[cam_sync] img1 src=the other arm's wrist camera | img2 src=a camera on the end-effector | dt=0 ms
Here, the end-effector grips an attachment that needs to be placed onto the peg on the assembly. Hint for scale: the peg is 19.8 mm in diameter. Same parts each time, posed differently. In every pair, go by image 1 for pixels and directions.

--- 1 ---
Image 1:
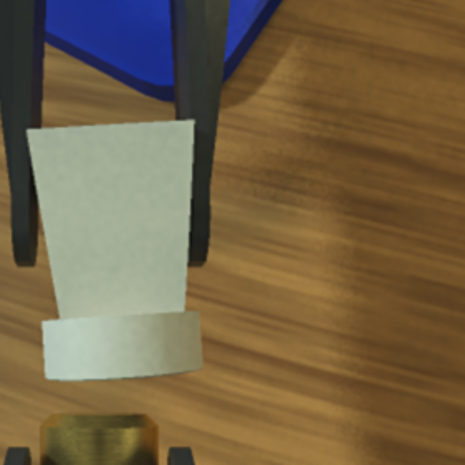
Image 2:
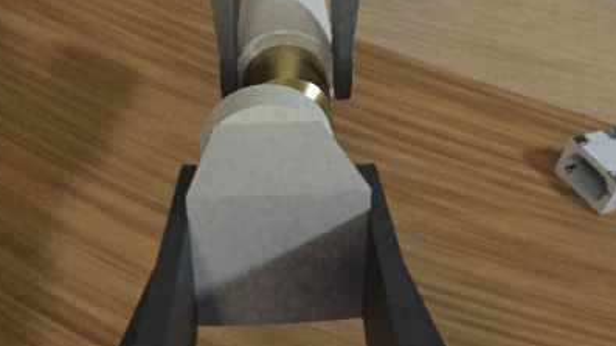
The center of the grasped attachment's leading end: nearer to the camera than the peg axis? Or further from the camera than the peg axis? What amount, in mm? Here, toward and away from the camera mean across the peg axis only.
further, 0.6 mm

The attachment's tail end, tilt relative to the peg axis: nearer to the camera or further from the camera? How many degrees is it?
nearer, 4.9 degrees

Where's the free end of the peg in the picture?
[99, 414]

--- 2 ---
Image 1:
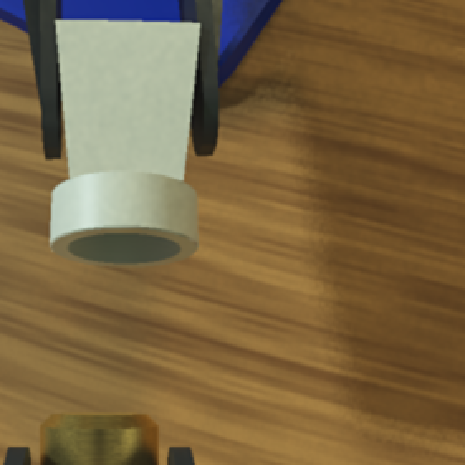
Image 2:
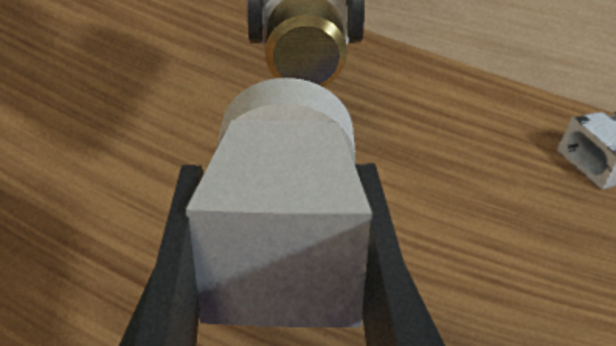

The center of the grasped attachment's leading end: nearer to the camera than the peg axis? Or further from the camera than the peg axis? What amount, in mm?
further, 4.4 mm

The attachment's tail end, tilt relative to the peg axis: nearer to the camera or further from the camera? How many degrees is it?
further, 4.2 degrees

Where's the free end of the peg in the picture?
[99, 414]

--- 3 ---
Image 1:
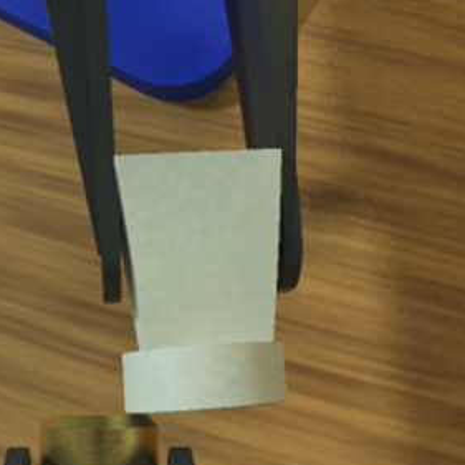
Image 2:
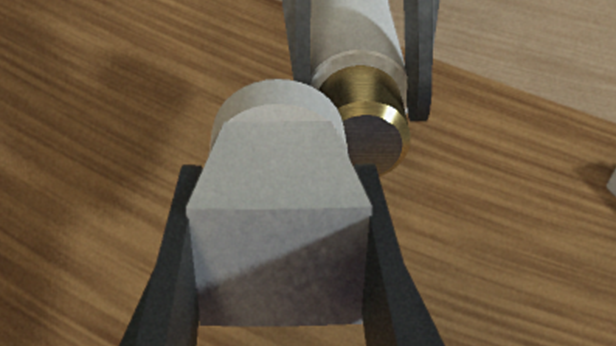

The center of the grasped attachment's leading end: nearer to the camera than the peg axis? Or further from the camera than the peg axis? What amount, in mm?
nearer, 2.0 mm

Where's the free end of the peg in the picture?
[99, 414]

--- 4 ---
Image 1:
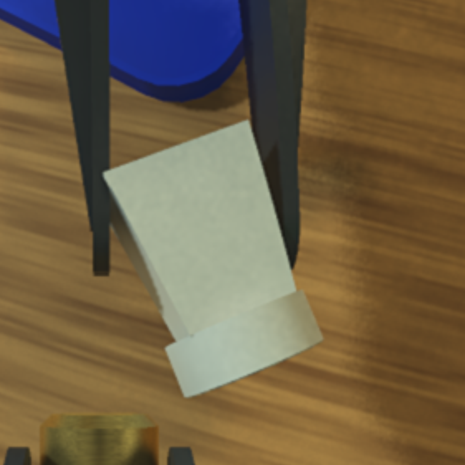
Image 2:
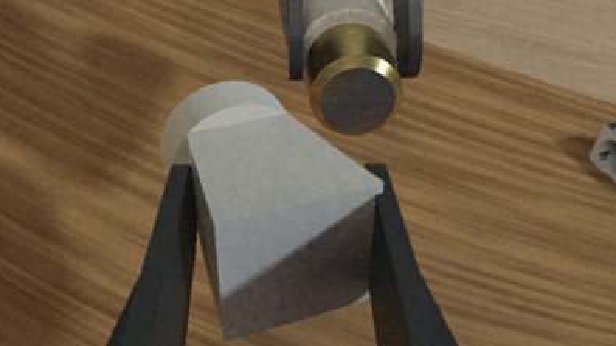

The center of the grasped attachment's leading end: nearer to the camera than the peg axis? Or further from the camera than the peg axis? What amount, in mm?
further, 7.2 mm

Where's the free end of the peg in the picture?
[99, 414]

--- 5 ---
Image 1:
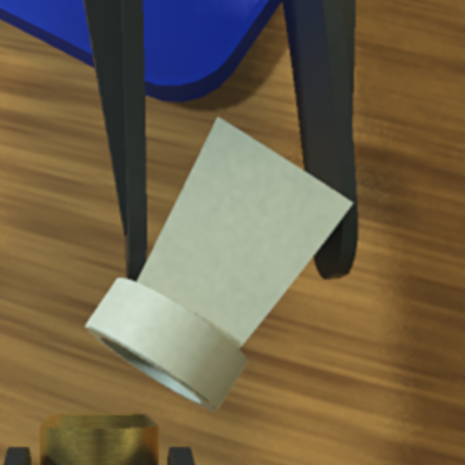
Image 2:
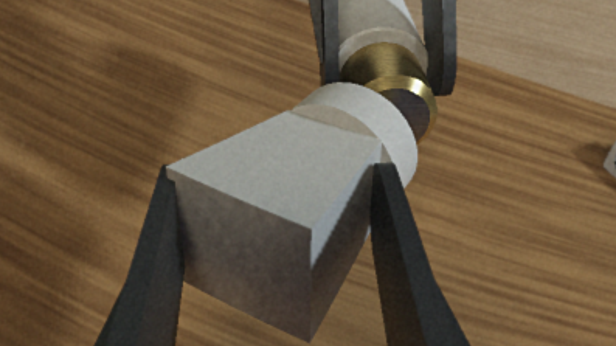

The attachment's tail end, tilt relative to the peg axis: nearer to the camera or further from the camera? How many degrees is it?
further, 2.5 degrees

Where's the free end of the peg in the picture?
[99, 414]
